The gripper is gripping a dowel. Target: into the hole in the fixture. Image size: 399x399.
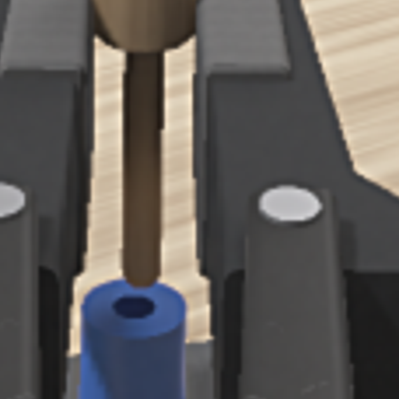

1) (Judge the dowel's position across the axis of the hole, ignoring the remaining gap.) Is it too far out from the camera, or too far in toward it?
Too far out from the camera, 2.0 mm.
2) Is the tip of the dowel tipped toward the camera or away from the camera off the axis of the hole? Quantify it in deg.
Away, 3.5°
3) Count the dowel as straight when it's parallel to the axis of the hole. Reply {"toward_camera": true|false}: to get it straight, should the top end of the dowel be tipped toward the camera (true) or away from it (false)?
{"toward_camera": false}
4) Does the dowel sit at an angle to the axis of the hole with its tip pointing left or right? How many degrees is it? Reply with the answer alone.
Right, 0.5°
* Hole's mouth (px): (134, 306)
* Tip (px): (141, 285)
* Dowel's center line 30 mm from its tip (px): (144, 22)
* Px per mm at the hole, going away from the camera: 5.4
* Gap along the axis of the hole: 1.2 mm
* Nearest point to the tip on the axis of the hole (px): (134, 295)
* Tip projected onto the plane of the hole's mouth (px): (140, 296)
